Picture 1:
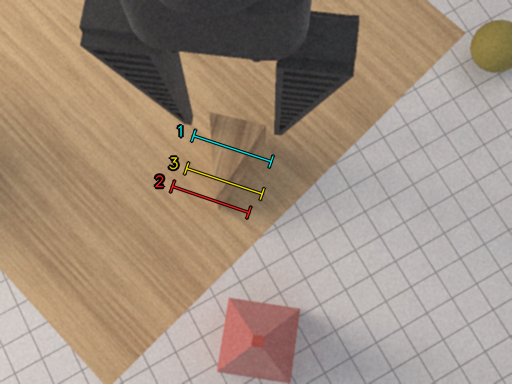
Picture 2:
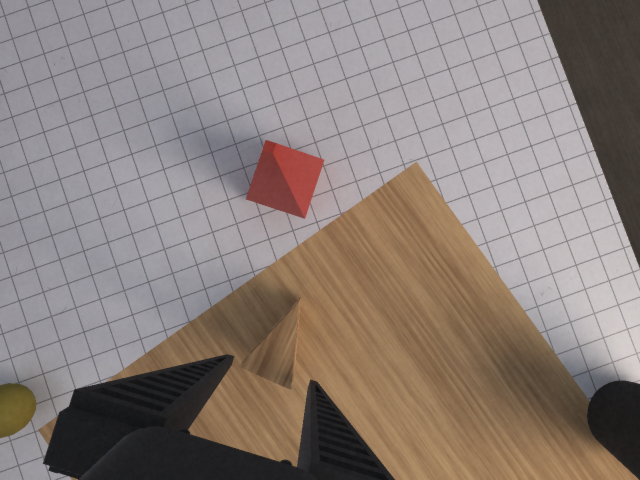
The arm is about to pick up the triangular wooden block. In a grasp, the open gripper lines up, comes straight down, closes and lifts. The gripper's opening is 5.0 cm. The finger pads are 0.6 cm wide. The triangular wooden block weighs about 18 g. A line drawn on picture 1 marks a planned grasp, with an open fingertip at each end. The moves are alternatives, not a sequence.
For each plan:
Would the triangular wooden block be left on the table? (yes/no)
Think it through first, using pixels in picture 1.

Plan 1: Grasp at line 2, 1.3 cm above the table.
Open fingertips: (172, 186) and (248, 212)
Way in: clear.
The fingers overlap it by 2.0 cm from their tips.
Width at the pads: 0.4 cm
Once gripped, the pads press on it about 20° from head-on.
Weight: about 18 g
Center of mass: (231, 152), 3.1 cm horizontally from the middle of where it's gripped
The pads can hold that.
Answer: no

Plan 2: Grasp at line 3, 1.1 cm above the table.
Open fingertips: (186, 168) and (262, 194)
Way in: clear.
The fingers overlap it by 2.2 cm from their tips.
Width at the pads: 1.4 cm
Once gripped, the pads press on it about 20° from head-on.
Weight: about 18 g
Center of mass: (231, 152), 1.7 cm horizontally from the middle of where it's gripped
The pads can hold that.
Answer: no
